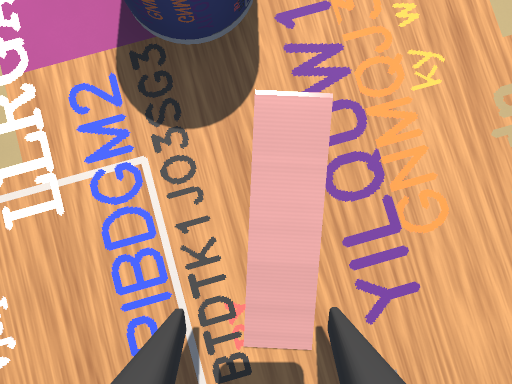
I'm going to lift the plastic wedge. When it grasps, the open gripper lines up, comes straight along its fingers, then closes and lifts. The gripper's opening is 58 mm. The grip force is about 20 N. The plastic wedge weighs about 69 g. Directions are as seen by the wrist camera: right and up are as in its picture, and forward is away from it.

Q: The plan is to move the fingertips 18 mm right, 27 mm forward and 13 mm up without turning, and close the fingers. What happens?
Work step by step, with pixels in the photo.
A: Open fingertips: (234, 272) and (353, 271)
Their height above the table: 11 mm
Way in: clear.
The fingers overlap it by 4 mm from their tips.
Width at the pads: 34 mm
Once gripped, the pads press on it head-on.
Weight: about 69 g
Center of mass: (285, 193)
The pads can hold that.
Answer: It's held firmly, and lifts cleanly.
